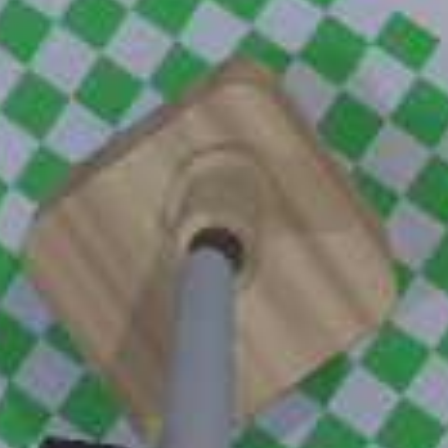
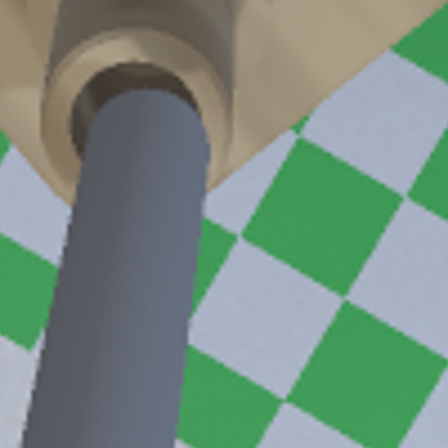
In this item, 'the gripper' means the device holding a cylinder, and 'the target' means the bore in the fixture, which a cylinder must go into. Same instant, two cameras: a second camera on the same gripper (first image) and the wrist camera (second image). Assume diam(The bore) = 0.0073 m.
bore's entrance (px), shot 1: (215, 256)
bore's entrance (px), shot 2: (135, 126)
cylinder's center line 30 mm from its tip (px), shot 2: (104, 411)
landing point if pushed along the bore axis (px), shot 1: (208, 261)
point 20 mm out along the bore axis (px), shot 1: (206, 322)
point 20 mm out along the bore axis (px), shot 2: (120, 279)
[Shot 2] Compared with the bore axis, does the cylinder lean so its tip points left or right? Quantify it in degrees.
right, 2°
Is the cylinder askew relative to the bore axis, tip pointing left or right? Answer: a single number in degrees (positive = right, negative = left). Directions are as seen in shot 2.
2
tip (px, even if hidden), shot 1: (206, 274)
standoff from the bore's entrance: 4.4 mm
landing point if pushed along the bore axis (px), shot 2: (151, 114)
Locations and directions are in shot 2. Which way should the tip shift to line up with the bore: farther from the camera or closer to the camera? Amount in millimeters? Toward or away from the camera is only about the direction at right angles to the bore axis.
farther, 0.8 mm
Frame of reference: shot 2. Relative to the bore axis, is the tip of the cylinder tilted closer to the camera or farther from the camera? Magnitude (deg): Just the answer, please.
closer, 1°
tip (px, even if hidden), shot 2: (149, 144)
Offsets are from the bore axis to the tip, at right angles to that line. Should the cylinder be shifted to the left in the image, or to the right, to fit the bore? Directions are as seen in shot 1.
It should be shifted to the right.
